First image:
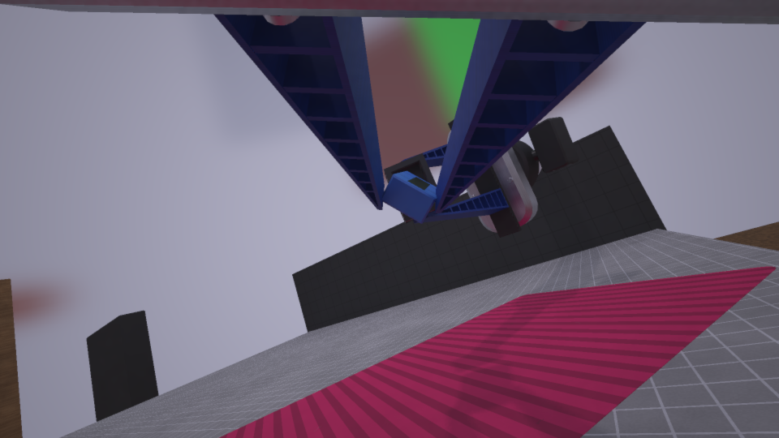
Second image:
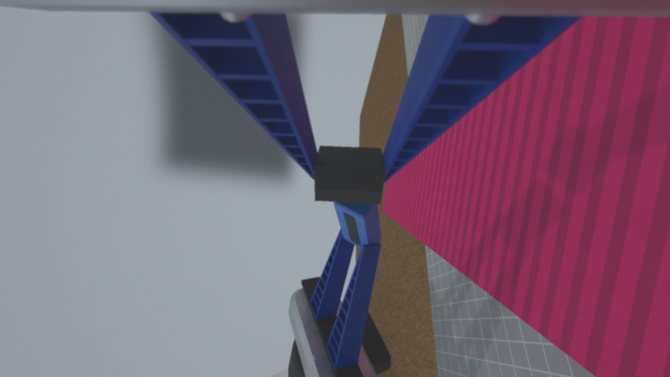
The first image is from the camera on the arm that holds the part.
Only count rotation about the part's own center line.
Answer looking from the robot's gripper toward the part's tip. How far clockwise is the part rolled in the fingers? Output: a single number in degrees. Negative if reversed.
25

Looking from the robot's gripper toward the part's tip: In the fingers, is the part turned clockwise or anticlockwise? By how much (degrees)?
25 degrees clockwise

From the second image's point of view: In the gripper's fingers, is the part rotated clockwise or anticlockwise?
Anticlockwise

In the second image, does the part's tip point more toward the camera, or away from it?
Toward
